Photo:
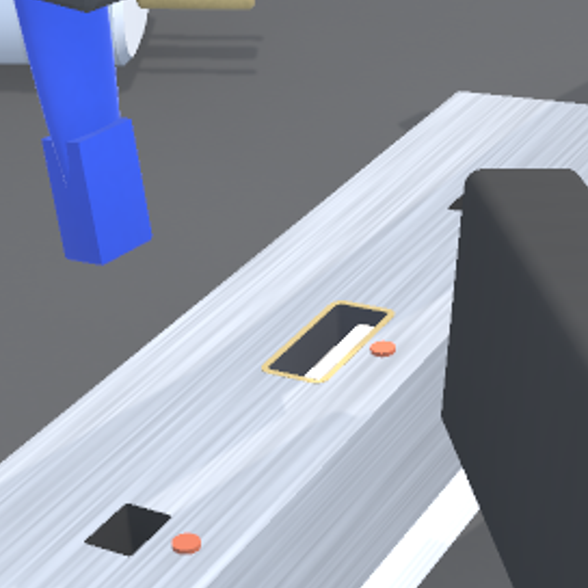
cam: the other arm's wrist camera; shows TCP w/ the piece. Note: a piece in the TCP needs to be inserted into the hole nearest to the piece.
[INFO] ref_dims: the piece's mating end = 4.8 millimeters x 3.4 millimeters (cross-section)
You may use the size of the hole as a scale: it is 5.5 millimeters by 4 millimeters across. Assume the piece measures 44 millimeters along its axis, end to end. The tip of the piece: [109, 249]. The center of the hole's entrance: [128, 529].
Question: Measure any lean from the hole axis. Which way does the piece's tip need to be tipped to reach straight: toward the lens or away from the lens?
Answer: Away from the lens, by 5°.
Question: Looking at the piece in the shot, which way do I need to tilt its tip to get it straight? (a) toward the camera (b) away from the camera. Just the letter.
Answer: b
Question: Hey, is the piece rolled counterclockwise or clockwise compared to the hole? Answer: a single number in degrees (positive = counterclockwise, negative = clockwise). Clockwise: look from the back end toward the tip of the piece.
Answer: -9
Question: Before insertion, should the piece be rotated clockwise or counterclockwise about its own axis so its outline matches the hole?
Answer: Counterclockwise
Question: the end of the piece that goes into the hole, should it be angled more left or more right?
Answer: left
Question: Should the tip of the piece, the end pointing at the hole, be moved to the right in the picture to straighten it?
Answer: No
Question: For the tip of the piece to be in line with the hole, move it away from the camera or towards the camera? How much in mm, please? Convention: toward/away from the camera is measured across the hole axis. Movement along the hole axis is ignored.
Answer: Towards, 0.4 mm
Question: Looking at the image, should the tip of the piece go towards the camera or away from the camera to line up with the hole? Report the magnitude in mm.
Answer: Towards, 0.4 mm
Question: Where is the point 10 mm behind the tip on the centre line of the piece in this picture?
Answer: [81, 100]
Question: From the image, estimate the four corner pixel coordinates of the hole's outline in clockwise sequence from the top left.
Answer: [82, 542], [126, 502], [173, 515], [130, 557]
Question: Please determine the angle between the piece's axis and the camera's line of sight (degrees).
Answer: 71°
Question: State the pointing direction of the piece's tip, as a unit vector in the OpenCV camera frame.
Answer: [0.19, 0.91, 0.36]
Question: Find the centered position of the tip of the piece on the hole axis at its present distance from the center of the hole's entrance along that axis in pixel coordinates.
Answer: [91, 254]
